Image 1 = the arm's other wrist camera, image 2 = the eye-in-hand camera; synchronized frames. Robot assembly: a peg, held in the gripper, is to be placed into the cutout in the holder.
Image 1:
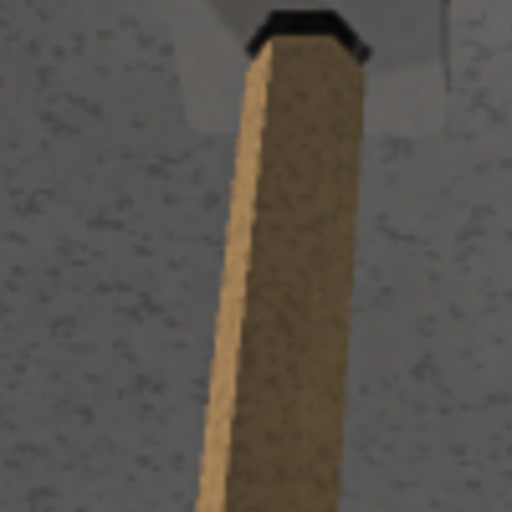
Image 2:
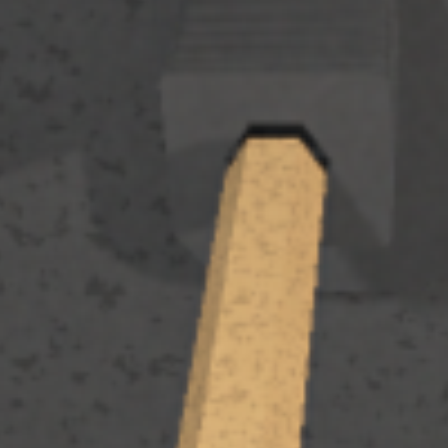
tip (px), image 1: (306, 72)
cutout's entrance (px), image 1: (307, 51)
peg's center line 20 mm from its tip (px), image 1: (287, 276)
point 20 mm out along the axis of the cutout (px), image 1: (289, 252)
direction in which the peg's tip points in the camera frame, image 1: [0.00, -0.65, 0.76]
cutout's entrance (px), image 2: (278, 163)
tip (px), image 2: (275, 174)
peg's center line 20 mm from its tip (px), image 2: (257, 306)
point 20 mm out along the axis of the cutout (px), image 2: (259, 292)
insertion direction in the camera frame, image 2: [0.00, -0.40, 0.92]
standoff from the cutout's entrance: 2.1 mm
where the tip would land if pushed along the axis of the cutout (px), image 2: (277, 162)
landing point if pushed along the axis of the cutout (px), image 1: (308, 52)
